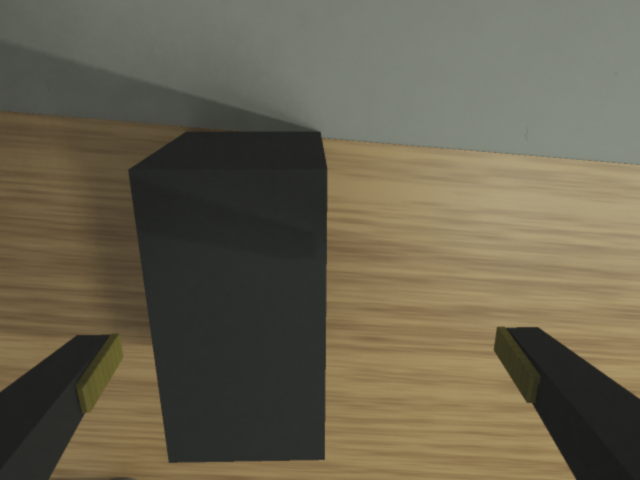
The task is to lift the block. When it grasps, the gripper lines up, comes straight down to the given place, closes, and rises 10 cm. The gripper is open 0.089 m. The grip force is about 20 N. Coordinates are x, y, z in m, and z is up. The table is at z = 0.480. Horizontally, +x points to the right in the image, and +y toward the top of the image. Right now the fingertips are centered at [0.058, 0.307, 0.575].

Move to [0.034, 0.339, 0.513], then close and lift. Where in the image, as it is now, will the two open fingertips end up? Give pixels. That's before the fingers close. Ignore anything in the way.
[100, 159] and [369, 157]

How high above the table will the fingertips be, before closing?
0.033 m

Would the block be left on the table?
No.

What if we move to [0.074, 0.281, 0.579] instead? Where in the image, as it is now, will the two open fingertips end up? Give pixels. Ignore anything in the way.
[195, 443] and [548, 434]
